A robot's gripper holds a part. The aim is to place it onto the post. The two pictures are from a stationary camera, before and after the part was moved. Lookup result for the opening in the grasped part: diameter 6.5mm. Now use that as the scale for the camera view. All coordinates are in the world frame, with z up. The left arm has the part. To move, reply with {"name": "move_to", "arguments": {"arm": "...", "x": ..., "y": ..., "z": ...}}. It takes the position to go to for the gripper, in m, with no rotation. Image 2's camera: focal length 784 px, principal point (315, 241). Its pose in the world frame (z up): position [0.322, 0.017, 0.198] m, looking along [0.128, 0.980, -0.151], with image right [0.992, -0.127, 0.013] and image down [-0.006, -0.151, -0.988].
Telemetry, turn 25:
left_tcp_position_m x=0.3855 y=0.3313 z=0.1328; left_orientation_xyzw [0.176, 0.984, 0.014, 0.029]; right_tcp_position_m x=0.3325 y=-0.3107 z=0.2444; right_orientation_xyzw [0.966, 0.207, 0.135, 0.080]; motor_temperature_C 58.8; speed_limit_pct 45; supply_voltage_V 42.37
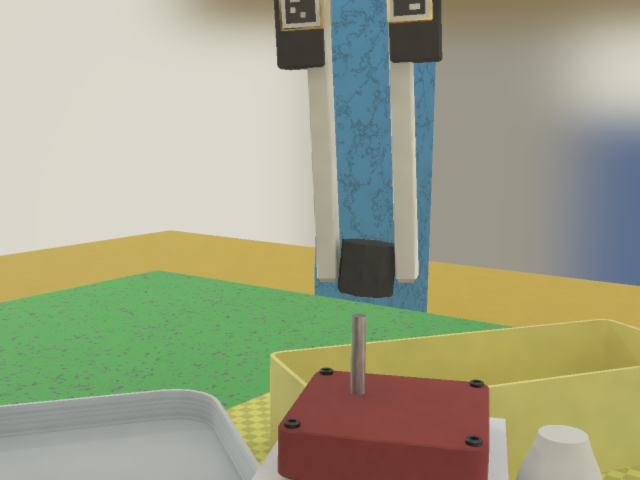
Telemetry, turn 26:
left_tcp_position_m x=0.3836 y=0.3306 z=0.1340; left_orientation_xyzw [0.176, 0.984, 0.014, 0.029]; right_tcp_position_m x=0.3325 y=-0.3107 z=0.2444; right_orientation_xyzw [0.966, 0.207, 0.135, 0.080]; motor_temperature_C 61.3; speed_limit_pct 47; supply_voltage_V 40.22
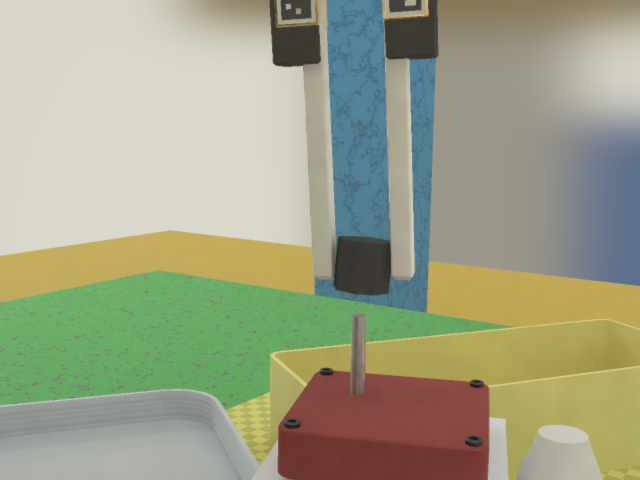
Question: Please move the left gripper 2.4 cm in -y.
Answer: {"name": "move_to", "arguments": {"arm": "left", "x": 0.3836, "y": 0.3066, "z": 0.1340}}
